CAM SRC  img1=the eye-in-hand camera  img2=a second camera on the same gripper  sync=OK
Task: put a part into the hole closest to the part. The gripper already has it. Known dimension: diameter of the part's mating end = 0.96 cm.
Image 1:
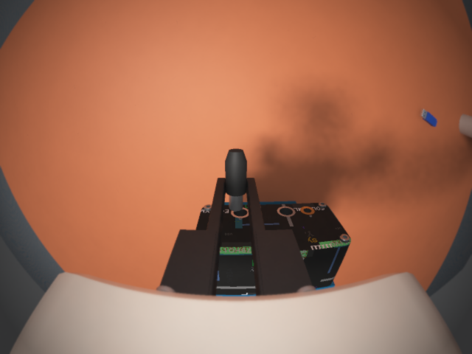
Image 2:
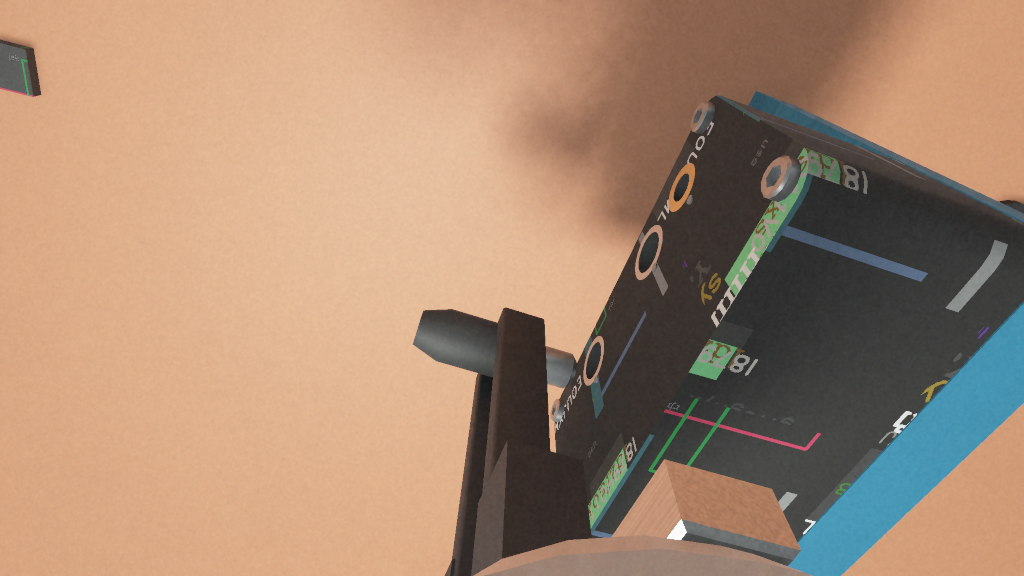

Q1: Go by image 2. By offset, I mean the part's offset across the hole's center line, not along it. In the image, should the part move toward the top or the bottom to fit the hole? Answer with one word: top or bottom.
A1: top
